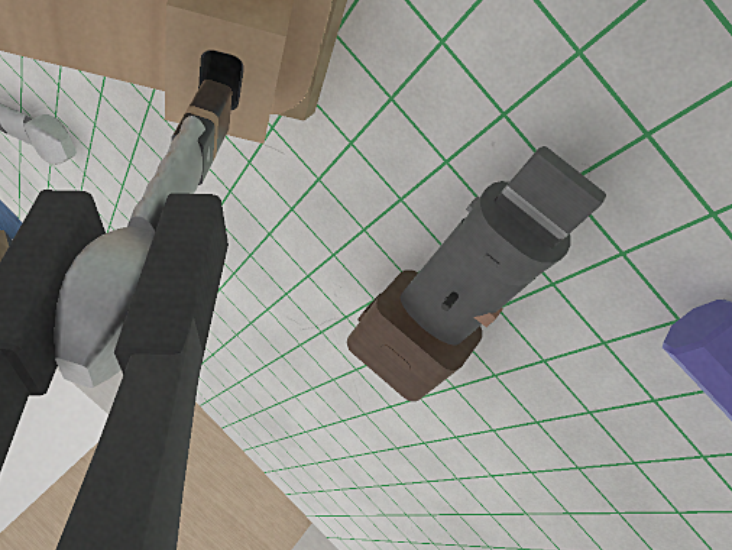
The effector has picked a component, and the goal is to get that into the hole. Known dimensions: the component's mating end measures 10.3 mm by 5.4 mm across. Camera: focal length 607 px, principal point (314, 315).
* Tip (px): (217, 105)
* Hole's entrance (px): (220, 81)
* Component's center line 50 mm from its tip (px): (93, 338)
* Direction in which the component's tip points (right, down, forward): [0.25, -0.81, 0.53]
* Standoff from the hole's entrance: 6.1 mm
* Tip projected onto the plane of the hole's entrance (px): (223, 82)
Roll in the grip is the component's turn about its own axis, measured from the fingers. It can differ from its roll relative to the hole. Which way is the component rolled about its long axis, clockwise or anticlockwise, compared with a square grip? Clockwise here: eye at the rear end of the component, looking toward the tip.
Clockwise
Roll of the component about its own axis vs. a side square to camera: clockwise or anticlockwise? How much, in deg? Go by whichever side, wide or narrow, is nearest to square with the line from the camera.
Anticlockwise, 19 deg
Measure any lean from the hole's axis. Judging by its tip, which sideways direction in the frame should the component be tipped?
Left
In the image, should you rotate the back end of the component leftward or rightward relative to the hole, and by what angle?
Rightward, 9°
